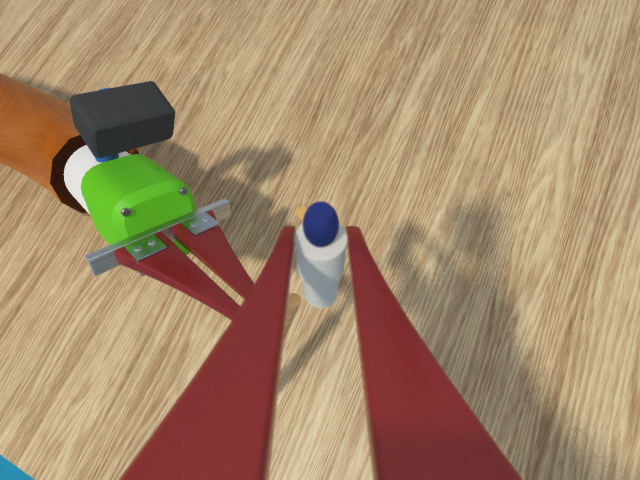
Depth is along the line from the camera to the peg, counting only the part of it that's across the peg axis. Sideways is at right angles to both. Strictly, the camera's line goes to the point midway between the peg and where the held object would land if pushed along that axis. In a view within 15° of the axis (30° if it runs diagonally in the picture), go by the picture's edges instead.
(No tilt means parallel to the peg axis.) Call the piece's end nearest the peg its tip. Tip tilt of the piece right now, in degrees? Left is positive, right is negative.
-12°

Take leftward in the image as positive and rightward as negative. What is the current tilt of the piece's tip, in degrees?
-12°

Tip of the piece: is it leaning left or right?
Right.

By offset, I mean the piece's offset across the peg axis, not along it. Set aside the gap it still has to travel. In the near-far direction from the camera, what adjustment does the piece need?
Move it nearer the camera.

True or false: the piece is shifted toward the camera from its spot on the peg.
False

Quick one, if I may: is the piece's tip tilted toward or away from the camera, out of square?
Away

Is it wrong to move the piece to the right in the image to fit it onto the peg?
Yes

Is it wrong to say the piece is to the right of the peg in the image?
No

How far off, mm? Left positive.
-8.2 mm
